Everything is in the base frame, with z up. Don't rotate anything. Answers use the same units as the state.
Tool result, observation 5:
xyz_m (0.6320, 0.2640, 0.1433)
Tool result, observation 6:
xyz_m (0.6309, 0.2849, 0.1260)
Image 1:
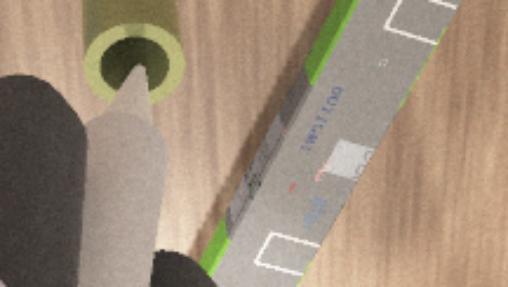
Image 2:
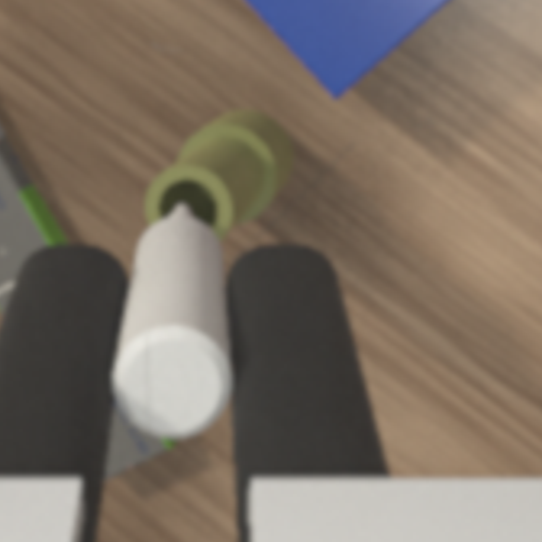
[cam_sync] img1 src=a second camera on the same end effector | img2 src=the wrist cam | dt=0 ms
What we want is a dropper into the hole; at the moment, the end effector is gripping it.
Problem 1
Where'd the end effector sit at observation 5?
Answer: (0.6320, 0.2640, 0.1433)

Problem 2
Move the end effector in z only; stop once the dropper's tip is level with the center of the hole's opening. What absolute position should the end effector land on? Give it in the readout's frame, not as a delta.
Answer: (0.6309, 0.2849, 0.1256)
